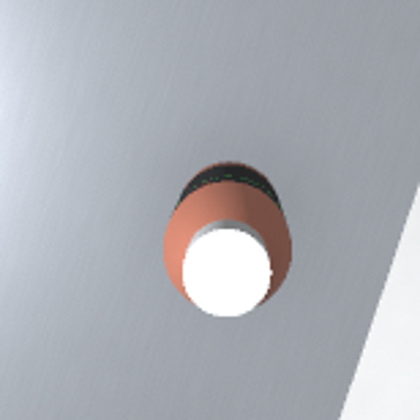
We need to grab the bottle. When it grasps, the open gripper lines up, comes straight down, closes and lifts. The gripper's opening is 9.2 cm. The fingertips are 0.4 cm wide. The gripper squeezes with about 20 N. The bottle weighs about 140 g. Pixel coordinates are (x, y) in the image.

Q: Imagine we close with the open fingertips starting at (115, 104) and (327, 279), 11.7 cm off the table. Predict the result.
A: A finger catches its edge, and pushes it aside.
